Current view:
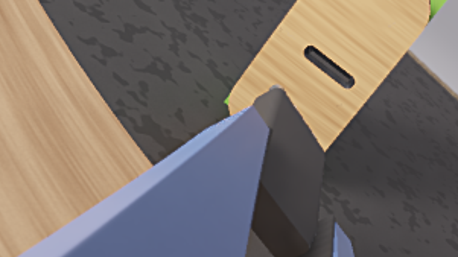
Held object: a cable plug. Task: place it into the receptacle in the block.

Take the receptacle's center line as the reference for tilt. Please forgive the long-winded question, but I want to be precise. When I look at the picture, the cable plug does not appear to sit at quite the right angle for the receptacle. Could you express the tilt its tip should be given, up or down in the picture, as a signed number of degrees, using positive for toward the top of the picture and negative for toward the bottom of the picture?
-6°
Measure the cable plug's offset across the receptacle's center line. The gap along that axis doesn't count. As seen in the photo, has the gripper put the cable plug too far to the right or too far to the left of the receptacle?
It has put it too far to the left.
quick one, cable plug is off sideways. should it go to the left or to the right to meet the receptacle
to the right
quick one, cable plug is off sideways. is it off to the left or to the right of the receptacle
to the left
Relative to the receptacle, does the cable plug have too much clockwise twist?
Yes.
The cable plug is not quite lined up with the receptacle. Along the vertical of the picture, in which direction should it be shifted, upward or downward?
Upward
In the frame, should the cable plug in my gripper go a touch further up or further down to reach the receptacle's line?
up
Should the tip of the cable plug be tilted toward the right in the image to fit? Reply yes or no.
yes
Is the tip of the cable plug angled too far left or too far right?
Too far left
